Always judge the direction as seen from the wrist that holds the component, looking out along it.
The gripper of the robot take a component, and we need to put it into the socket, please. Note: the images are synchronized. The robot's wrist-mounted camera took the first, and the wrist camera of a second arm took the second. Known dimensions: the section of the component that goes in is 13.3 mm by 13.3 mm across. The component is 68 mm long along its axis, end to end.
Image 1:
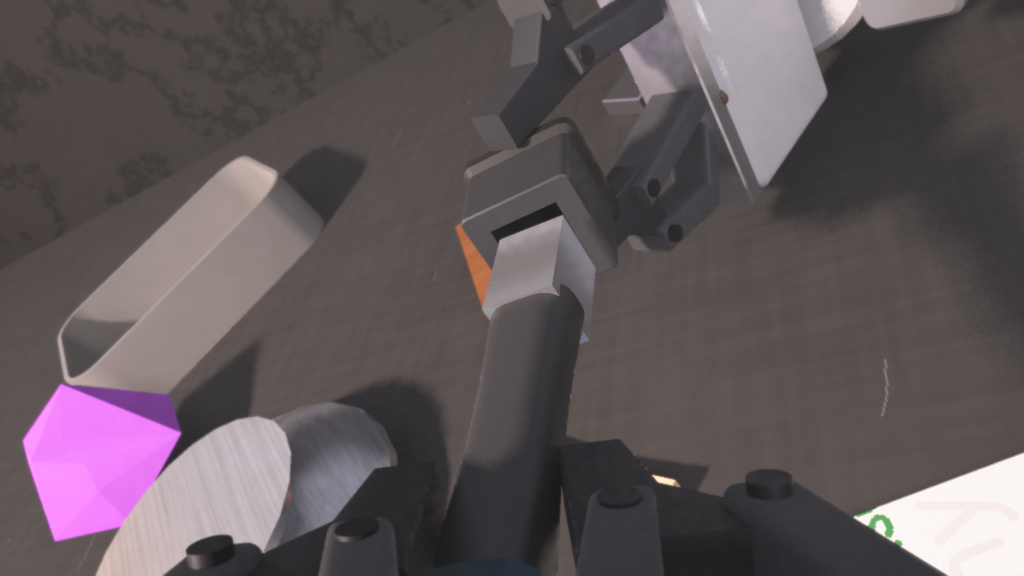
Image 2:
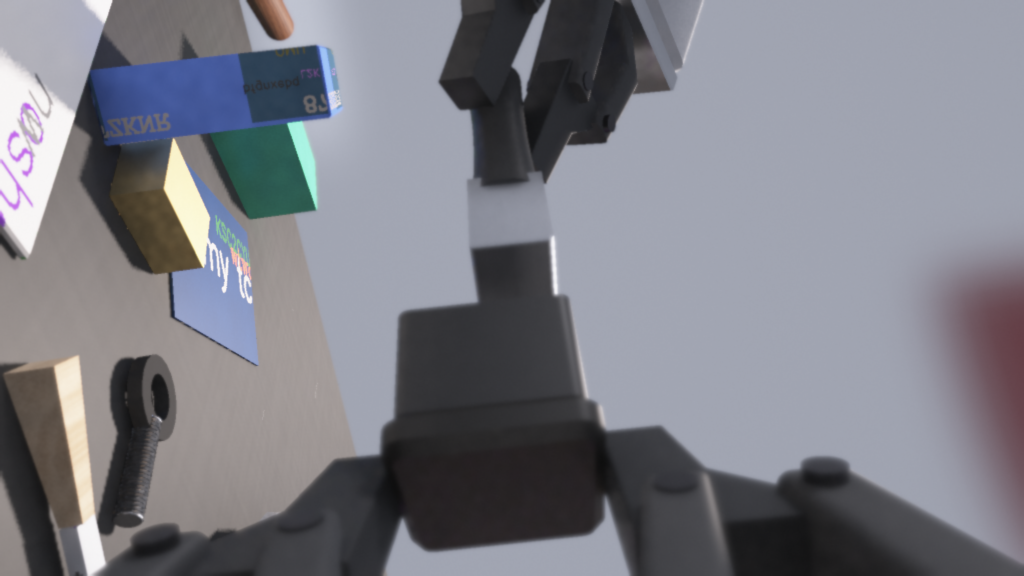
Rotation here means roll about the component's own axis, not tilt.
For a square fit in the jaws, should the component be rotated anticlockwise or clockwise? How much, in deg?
Clockwise, 24°

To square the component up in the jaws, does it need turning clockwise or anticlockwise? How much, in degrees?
Clockwise, 24°
